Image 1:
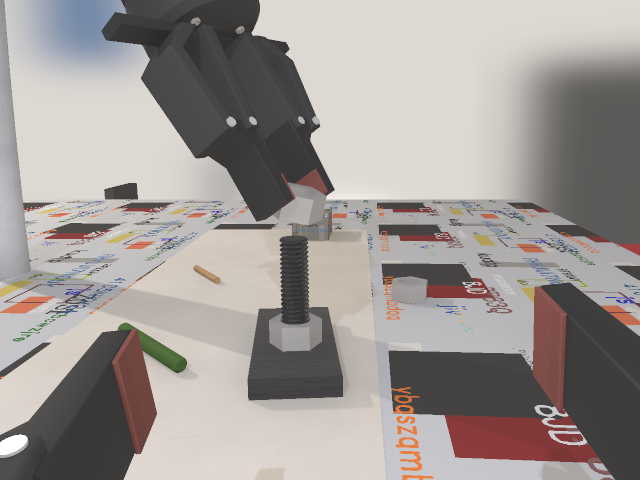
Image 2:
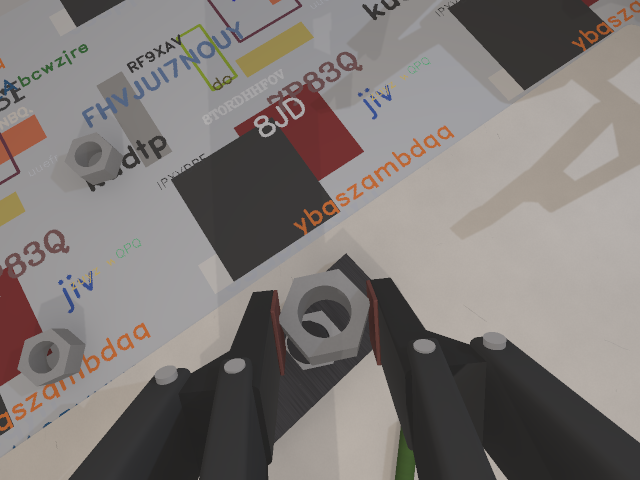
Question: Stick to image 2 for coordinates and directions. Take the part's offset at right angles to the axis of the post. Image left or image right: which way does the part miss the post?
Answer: Image right
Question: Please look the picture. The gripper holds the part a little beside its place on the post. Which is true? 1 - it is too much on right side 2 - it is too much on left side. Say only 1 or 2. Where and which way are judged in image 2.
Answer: 1
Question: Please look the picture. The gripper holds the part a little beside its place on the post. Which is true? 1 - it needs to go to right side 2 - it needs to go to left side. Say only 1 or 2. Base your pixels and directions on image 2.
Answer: 2
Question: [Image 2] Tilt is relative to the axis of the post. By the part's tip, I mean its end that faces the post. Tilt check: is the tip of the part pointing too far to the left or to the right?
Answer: right
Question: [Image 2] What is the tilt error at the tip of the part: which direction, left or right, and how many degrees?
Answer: Right, 2°
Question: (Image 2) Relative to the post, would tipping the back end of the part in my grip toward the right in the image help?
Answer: Yes
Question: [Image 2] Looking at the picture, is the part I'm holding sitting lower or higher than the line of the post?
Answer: higher
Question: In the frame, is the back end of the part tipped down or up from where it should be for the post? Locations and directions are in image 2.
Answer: up
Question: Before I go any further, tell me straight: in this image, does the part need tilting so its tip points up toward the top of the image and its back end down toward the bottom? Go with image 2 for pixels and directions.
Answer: Yes
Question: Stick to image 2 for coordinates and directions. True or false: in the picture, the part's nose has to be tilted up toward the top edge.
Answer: True
